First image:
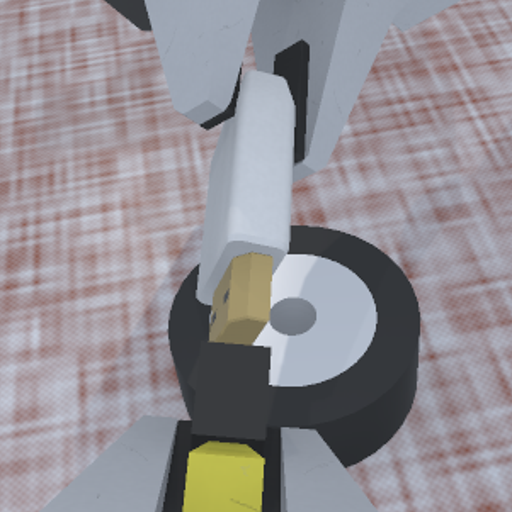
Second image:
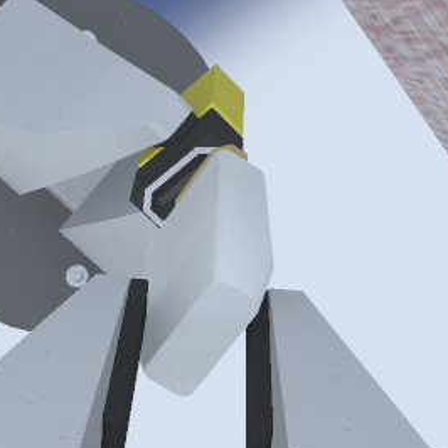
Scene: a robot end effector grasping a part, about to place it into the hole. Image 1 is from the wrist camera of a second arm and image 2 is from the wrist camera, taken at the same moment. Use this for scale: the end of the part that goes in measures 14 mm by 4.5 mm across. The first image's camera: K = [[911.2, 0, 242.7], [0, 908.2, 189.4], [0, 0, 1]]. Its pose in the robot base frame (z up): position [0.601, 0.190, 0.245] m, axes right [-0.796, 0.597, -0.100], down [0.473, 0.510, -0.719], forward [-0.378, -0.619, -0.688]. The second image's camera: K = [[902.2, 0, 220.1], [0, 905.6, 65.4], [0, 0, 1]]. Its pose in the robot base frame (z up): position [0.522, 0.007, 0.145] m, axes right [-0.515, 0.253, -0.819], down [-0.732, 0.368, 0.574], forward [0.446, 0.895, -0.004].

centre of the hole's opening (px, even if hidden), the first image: (233,373)
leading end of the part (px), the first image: (234,342)
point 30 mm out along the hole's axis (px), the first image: (252,156)
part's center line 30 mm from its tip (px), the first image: (250,147)
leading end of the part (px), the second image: (207,181)
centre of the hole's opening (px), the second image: (185,183)
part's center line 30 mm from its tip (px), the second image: (202,298)
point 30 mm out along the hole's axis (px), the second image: (170,300)
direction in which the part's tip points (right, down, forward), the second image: [0.00, -0.32, 0.95]
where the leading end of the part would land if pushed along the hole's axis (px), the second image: (208,163)
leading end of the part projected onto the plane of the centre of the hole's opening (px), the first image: (230,388)
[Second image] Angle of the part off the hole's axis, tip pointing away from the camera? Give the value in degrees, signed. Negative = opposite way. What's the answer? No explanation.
2
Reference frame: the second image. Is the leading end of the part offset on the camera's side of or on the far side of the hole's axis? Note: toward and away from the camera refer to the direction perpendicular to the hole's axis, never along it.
camera's side
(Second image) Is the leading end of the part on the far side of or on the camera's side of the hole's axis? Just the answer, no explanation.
camera's side
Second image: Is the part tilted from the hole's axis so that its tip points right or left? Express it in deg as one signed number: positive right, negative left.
-1
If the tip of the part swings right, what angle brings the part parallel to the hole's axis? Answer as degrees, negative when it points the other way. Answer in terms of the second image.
1
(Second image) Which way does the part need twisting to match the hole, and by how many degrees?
Clockwise, 13°
